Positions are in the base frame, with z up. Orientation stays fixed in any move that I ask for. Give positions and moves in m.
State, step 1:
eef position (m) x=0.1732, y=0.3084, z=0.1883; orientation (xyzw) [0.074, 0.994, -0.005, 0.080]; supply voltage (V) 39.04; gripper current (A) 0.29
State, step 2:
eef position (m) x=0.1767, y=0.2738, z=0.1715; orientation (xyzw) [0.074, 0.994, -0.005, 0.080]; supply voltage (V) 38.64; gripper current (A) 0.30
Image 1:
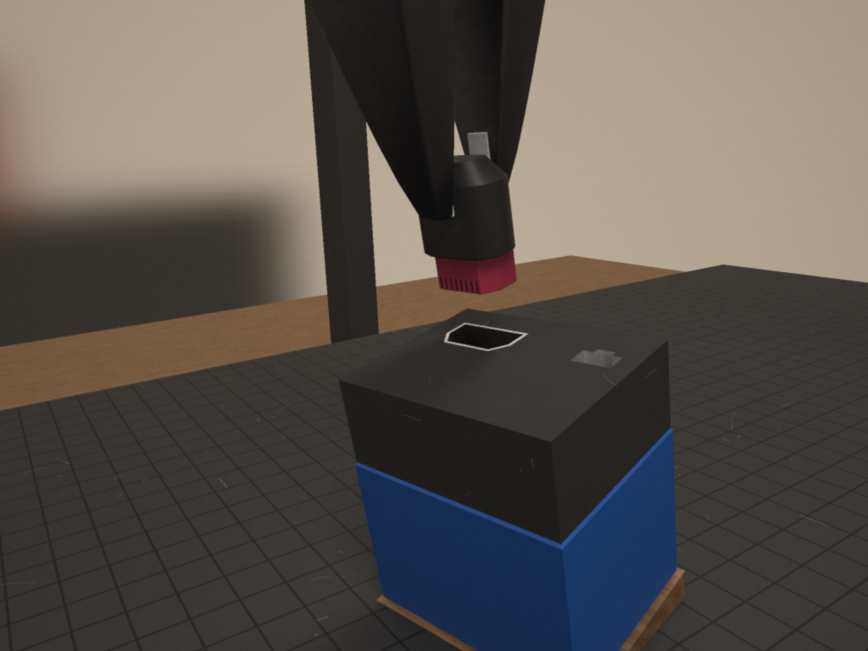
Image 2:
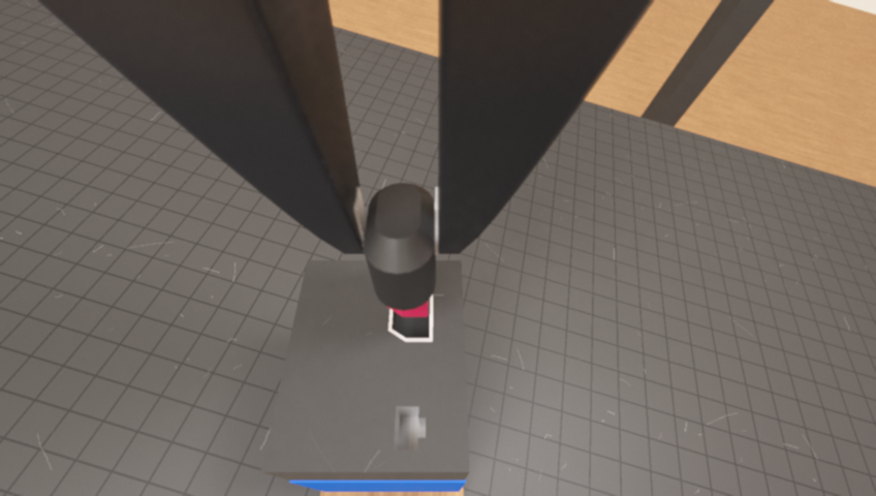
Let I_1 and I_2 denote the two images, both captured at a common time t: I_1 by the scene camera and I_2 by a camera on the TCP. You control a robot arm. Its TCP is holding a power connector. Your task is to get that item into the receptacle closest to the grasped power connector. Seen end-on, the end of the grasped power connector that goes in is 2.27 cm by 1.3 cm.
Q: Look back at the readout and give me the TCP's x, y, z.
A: x=0.1767, y=0.2738, z=0.1715

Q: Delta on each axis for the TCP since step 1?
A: x=0.0035, y=-0.0346, z=-0.0168
